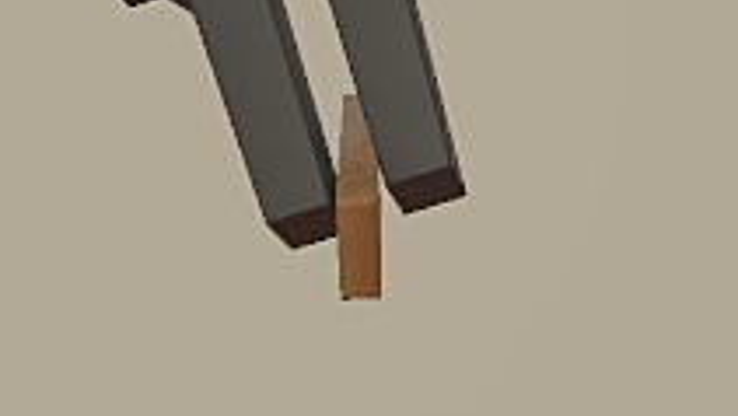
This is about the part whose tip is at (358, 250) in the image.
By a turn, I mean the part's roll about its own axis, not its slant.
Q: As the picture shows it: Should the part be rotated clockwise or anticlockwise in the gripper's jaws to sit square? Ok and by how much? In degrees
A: Anticlockwise, 15 degrees

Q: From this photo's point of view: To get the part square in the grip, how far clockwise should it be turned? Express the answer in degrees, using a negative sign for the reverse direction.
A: -15

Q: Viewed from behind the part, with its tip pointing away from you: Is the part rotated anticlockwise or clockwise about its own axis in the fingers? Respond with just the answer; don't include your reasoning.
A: Anticlockwise
